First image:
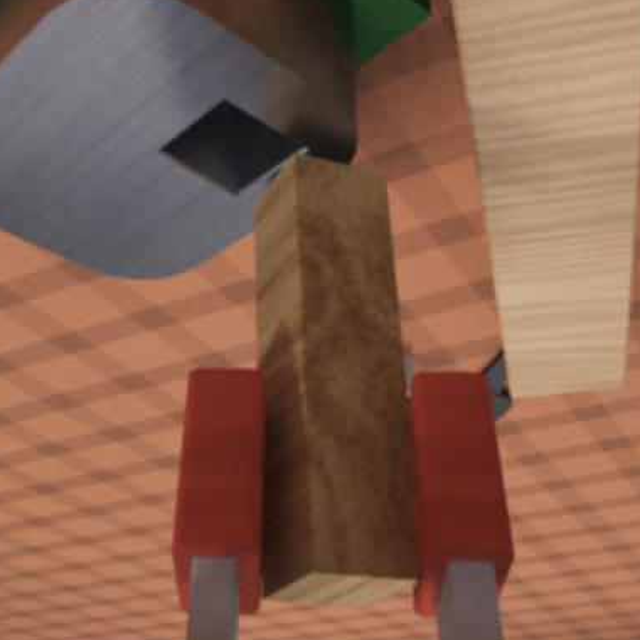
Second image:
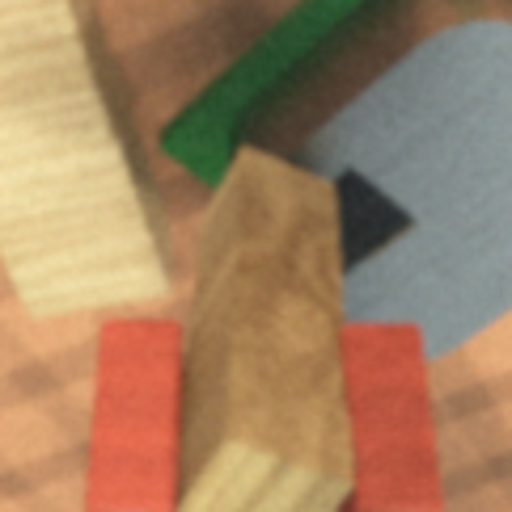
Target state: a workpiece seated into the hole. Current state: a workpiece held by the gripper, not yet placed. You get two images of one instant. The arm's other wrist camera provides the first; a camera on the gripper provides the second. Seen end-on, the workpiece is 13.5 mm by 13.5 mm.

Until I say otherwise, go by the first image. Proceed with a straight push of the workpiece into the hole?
Not yet. Tilt the workpiece's back end 3° to the left and 3° toward the viewer, pivoting on its tip. Turn it 18° clockwise, as seen from its back end. Shift the workpiece 11.9 mm to the left and 5.2 mm toward the viewer. Then guide it straight in.
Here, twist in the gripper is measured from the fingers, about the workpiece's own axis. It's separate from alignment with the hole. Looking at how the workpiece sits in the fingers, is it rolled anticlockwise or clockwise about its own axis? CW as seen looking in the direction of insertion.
Clockwise
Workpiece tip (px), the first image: (318, 191)
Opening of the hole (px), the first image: (231, 150)
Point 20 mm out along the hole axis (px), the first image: (224, 278)
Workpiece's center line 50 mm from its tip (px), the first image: (340, 559)
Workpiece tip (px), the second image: (267, 202)
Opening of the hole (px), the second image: (348, 224)
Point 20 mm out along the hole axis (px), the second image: (362, 320)
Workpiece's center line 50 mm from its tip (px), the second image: (260, 478)
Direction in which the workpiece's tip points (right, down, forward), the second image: [0.06, -0.57, 0.82]
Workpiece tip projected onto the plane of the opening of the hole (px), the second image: (266, 192)
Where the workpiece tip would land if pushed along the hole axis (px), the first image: (318, 177)
